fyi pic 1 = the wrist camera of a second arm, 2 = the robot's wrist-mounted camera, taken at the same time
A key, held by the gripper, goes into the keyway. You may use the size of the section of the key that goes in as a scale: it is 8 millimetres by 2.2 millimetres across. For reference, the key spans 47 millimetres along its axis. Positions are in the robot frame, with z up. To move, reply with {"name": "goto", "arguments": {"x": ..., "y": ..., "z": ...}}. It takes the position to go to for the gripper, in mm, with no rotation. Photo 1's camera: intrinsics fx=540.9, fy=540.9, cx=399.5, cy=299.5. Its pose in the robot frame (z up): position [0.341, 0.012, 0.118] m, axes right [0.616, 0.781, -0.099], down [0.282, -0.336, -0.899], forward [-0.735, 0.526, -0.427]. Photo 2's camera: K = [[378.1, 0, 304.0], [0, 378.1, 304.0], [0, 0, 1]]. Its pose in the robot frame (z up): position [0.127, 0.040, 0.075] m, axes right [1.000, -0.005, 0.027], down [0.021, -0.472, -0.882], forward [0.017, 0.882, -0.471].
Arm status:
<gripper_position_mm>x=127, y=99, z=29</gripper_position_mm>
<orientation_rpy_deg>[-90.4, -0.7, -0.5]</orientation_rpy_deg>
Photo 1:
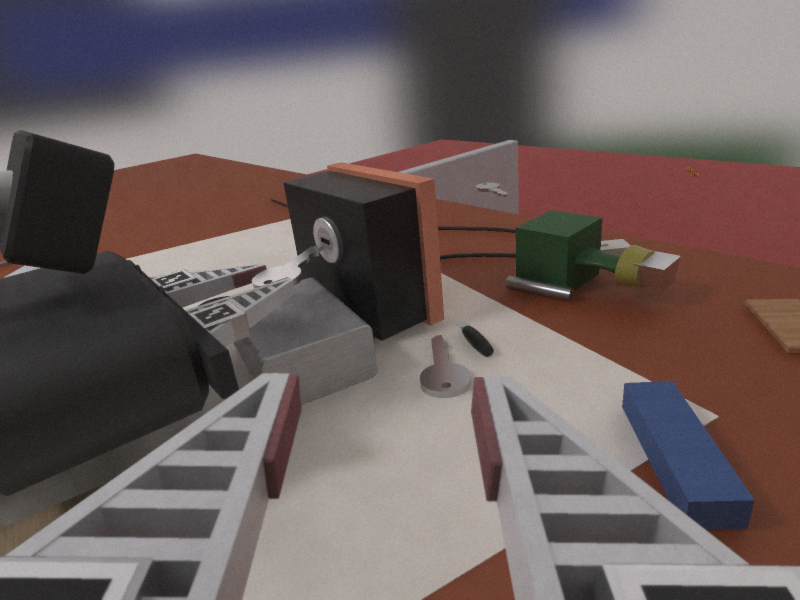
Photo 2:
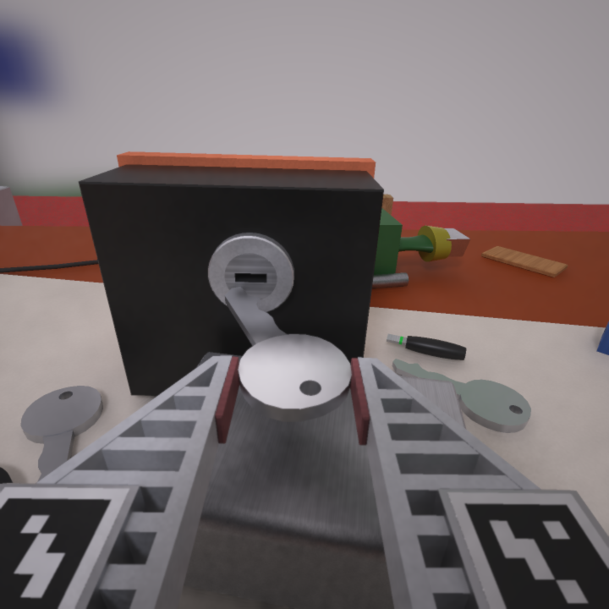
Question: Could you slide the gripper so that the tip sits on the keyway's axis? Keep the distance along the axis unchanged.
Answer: {"name": "goto", "arguments": {"x": 131, "y": 99, "z": 33}}
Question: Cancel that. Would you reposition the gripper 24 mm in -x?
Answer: {"name": "goto", "arguments": {"x": 103, "y": 99, "z": 29}}
